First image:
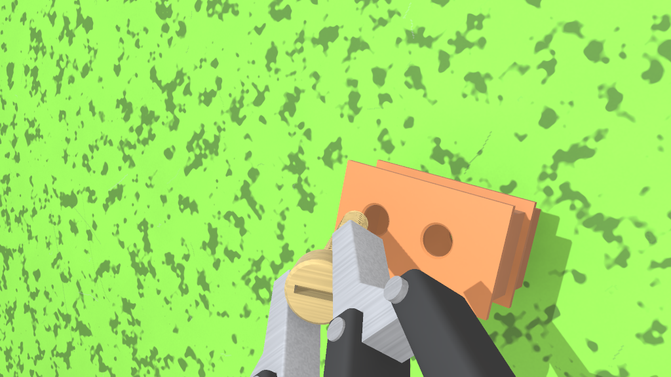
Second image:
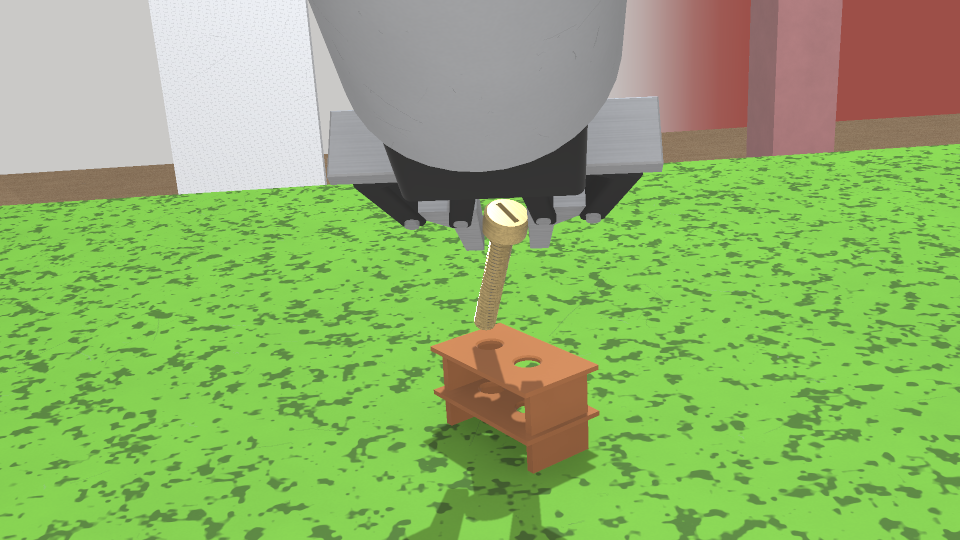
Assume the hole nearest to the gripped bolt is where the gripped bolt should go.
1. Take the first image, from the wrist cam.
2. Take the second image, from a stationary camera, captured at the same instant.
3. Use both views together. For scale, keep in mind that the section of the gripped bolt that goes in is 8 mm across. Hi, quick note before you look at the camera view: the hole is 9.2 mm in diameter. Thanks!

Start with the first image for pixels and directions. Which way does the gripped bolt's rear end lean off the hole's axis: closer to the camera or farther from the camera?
Closer
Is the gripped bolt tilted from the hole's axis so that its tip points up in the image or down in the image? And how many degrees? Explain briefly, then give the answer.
Tip at (355, 223)
50 mm back along its center line: (319, 289)
If it were straight, that would be at (234, 241)
The difference has a component of 59.5 px down in the image
At about 4.48 px/mm, that's 59.5 / 4.48 = 13.3 mm
Its rear end leans asin(13.3 / 50) = 15° that way, so its tip points up in the image
Final answer: Up, 15°
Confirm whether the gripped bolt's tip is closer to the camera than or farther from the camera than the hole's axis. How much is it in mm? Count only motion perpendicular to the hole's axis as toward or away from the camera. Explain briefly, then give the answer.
The first image: tip at (355, 223), hole at (374, 220)
The second image: tip at (484, 322), hole at (489, 344)
Let g be the gap along the axis, d the offset away from the first image's camera, and s the offset downward in the first image
s ≈ 0.0 mm
In the first image it looks 5.7 mm out along the axis: 0.54 g + 0.84 d = 5.7
In the second image it looks 7.7 mm out along the axis: 0.92 g + 0.2 d - 0.34 s = 7.7
Solving: g = 8.0 mm, d = 1.6 mm
Final answer: Farther, 1.6 mm
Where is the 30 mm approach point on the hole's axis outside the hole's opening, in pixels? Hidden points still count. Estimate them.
(314, 229)
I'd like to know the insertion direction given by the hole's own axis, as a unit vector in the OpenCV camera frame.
[0.58, -0.04, 0.81]
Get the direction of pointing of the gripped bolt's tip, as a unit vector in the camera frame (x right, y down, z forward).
[0.19, -0.24, 0.95]
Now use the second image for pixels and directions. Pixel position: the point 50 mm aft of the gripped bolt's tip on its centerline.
(506, 217)
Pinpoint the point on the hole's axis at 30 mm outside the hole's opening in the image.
(485, 265)
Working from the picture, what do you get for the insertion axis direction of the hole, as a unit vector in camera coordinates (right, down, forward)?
[0.05, 0.95, 0.32]
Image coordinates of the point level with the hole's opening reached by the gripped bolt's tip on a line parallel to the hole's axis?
(485, 343)
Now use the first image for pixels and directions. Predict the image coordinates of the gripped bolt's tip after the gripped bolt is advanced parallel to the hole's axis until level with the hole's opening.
(370, 220)
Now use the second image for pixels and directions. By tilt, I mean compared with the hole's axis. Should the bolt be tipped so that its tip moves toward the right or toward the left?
Its tip should move toward the right.
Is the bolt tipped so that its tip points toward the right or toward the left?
Its tip points toward the left.
